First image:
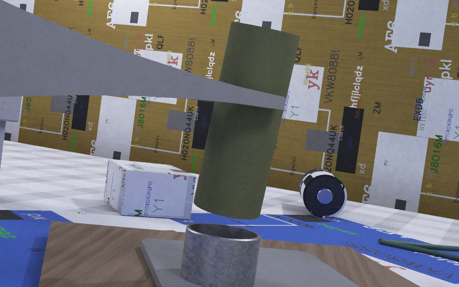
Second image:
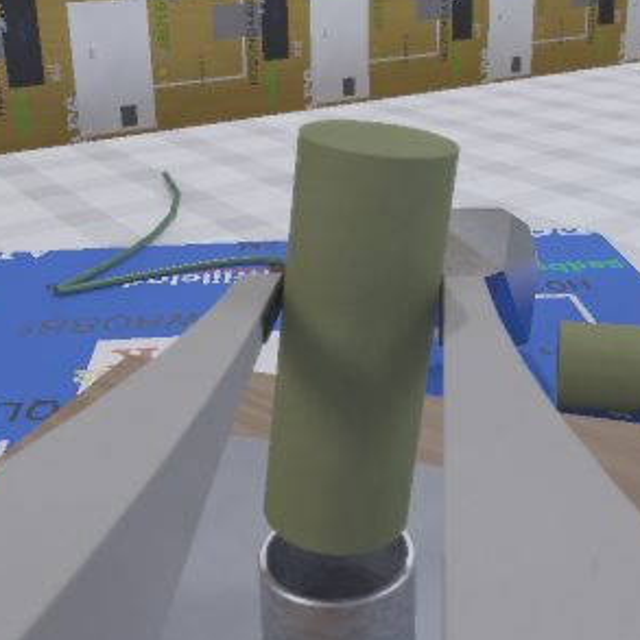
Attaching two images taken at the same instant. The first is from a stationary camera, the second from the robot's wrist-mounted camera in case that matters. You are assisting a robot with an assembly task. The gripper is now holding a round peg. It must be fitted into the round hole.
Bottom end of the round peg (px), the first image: (226, 208)
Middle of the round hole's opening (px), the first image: (223, 230)
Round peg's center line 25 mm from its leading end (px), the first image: (242, 137)
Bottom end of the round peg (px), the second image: (335, 510)
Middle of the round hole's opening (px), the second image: (337, 551)
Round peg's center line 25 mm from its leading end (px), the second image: (352, 370)
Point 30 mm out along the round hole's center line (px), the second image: (333, 386)
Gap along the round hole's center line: 7.8 mm
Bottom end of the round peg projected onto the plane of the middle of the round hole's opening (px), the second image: (336, 550)
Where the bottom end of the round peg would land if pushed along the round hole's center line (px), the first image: (223, 230)
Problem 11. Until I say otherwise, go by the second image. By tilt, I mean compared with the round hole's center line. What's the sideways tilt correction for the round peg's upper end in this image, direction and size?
Left, 7.0°
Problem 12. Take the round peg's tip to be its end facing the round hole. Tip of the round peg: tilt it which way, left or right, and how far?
7.0° to the right
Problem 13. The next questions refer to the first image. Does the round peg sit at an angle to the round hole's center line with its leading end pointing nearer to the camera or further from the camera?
Further
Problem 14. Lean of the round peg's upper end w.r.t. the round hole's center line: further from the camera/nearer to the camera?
Nearer
